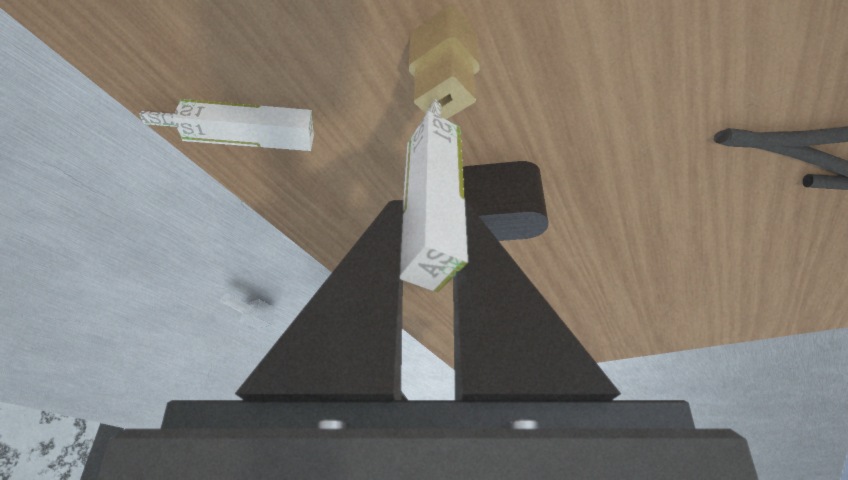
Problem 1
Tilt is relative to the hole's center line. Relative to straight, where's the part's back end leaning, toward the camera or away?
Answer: It's leaning toward the camera.
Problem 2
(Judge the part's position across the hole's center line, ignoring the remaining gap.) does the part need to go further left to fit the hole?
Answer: no
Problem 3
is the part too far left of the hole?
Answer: yes
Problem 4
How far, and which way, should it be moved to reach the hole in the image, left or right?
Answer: 3.4 mm right
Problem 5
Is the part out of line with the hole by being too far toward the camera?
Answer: No
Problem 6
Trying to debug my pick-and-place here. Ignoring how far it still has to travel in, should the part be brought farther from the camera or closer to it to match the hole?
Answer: Closer
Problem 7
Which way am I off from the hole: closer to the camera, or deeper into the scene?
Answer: Deeper into the scene.
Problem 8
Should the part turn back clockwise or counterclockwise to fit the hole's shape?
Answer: clockwise
